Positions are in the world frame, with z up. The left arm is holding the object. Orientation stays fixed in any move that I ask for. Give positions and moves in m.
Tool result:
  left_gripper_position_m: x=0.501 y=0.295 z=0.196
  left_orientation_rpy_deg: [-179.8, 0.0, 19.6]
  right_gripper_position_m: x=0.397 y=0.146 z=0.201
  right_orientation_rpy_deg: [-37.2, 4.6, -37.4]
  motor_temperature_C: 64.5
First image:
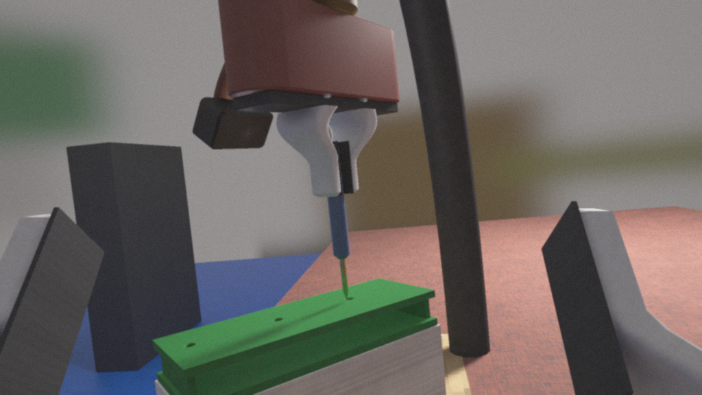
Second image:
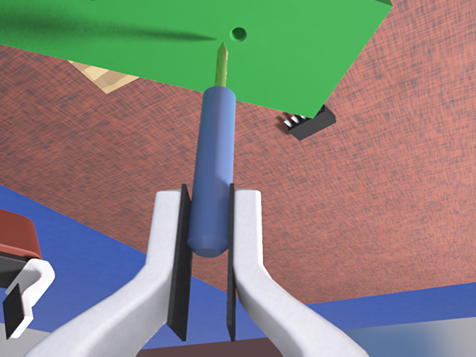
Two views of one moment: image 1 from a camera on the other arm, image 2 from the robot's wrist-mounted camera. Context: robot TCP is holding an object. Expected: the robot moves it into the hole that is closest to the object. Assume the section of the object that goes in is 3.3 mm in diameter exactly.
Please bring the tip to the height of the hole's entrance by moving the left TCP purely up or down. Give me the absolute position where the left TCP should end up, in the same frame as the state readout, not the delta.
x=0.501 y=0.295 z=0.195

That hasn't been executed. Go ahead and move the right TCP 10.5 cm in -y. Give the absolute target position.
x=0.397 y=0.041 z=0.201
